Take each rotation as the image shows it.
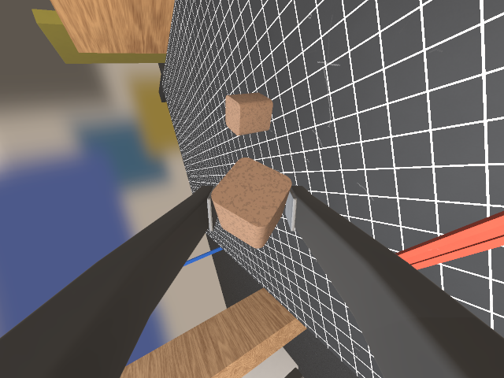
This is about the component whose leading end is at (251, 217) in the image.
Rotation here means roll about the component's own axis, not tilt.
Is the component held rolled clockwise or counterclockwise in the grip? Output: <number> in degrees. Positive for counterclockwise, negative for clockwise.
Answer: -32

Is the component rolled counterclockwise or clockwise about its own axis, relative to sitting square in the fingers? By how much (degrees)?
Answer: clockwise, 32°
